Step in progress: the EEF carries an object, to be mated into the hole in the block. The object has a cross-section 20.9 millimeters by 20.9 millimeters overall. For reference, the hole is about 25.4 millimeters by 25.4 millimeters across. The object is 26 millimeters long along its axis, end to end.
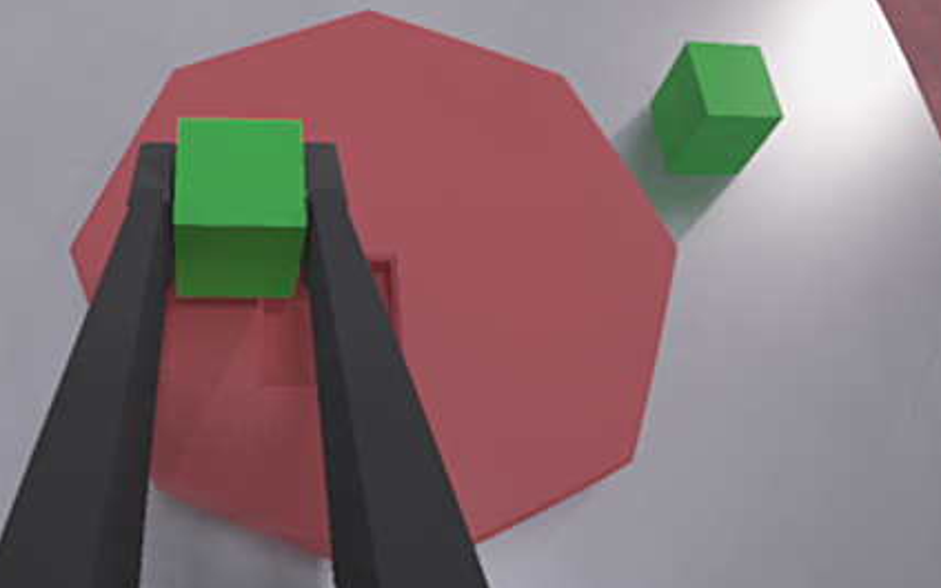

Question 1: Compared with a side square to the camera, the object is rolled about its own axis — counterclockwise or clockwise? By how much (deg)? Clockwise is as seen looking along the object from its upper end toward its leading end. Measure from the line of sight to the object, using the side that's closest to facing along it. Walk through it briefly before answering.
Across its leading end, its midline runs from (179, 245) to (290, 247)
Square to the camera, that would run from (179, 242) to (290, 250)
So it's rolled about 3° counterclockwise
Final answer: counterclockwise, 3 deg

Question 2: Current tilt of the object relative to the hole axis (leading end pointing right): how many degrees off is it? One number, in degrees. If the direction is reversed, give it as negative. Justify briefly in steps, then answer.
Leading end at (235, 246)
20 mm back along its center line: (238, 189)
If it were straight, that would be at (234, 194)
The difference has a component of 3.9 px right
At about 5.93 px/mm, that's 3.9 / 5.93 = 0.7 mm
Its upper end leans asin(0.7 / 20) = 2° that way, so its leading end points left
Final answer: -2

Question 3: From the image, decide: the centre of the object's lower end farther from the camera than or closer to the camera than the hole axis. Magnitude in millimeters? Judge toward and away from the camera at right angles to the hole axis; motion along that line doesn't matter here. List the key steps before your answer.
Leading end at (235, 246), hole at (329, 318)
Gap along the axis ≈ 9.0 mm
Pushed straight in, it lands at (235, 266)
Its miss has a component of 42.6 px farther from the camera
Scale that way ≈ 4.73 px/mm
Offset = 42.6 / 4.73 = 9.0 mm
Final answer: farther, 9.0 mm

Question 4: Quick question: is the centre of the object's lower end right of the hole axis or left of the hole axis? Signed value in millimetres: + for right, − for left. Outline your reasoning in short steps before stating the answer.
Leading end at (235, 246), hole at (329, 318)
Gap along the axis ≈ 9.0 mm
Pushed straight in, it lands at (235, 266)
Its miss has a component of 99.0 px left
Scale that way ≈ 5.17 px/mm
Offset = 99.0 / 5.17 = 19.1 mm
Final answer: -19.1

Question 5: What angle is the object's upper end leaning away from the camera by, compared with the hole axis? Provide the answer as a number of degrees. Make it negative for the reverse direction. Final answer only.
+3

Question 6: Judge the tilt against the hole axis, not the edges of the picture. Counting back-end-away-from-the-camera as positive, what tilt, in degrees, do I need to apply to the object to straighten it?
-3 degrees

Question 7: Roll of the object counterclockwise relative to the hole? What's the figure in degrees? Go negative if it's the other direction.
+1
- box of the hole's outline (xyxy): [263, 258, 399, 381]
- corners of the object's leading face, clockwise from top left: (181, 198), (289, 200), (292, 297), (177, 295)
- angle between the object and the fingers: 61 deg
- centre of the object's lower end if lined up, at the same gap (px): (334, 300)
